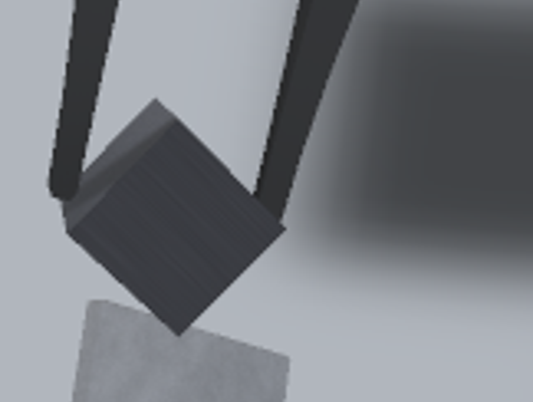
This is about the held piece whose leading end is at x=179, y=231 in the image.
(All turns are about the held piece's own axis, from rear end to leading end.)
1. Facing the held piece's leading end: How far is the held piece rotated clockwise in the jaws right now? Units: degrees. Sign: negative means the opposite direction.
32
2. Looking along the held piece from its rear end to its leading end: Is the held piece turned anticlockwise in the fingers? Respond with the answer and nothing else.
yes
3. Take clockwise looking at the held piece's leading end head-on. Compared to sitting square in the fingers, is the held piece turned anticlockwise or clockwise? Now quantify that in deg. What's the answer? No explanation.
32 deg clockwise
